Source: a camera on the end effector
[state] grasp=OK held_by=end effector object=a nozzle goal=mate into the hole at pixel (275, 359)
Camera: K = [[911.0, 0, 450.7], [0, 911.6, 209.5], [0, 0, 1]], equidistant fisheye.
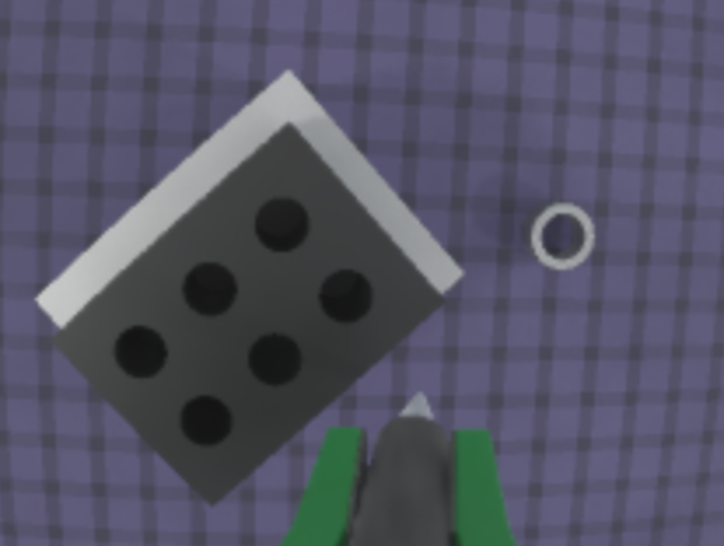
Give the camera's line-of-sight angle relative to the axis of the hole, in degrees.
14
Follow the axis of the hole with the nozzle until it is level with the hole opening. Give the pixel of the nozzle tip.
(417, 394)
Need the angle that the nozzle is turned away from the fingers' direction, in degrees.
17
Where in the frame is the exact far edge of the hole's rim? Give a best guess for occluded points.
(284, 384)
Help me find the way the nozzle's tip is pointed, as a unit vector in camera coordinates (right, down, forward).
[0.00, -0.09, 1.00]
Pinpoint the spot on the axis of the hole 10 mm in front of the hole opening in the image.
(276, 373)
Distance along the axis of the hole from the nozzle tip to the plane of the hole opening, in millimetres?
Hard to tell from nearly end-on: about 0 to 10 mm. A look from the side would help.
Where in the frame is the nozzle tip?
(419, 397)
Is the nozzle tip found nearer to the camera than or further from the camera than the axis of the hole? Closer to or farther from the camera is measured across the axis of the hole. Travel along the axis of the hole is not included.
Further
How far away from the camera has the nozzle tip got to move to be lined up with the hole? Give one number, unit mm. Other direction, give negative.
-16.2
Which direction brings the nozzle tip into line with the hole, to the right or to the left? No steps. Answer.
Left
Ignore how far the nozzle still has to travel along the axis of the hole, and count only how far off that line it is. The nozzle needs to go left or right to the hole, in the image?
Left
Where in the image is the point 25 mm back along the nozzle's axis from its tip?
(413, 441)
